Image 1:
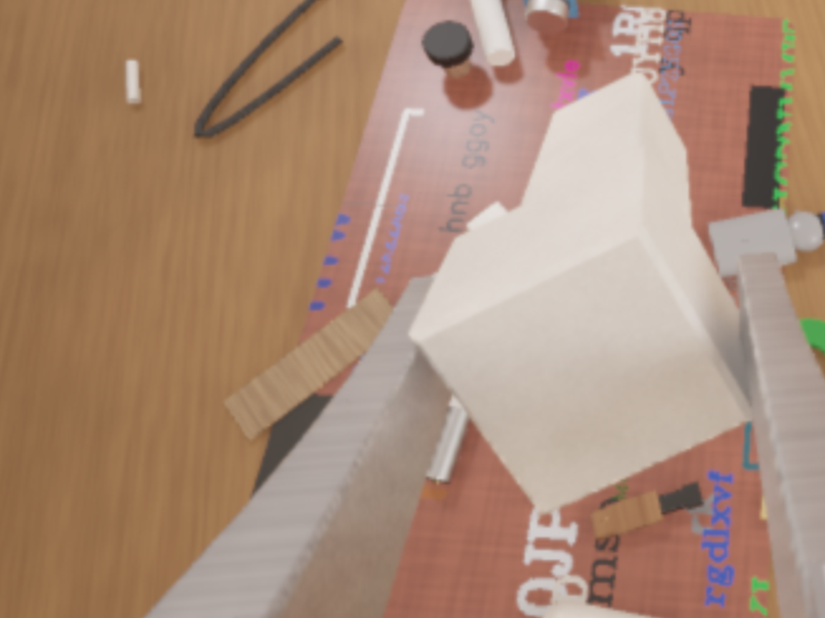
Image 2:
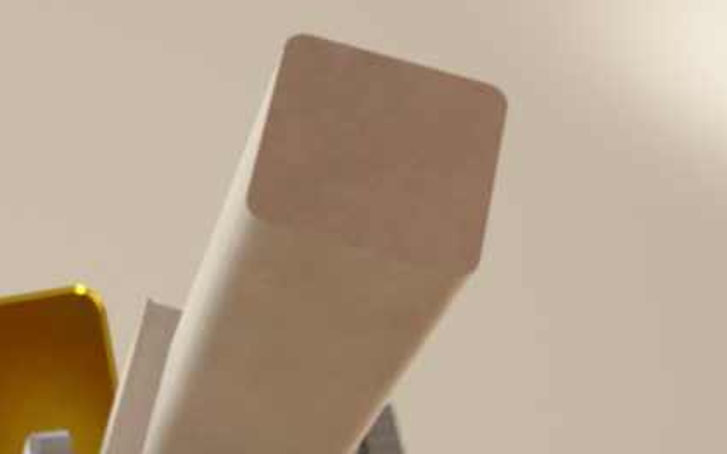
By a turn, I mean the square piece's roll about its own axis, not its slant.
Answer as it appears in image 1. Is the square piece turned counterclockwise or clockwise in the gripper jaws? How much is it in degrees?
24° counterclockwise
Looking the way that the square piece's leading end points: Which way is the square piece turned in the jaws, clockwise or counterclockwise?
Counterclockwise
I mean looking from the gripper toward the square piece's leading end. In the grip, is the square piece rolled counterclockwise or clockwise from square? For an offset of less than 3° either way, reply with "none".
Counterclockwise
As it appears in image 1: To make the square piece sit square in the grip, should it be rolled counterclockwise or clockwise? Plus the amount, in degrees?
24° clockwise
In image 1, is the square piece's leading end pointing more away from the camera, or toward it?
Away
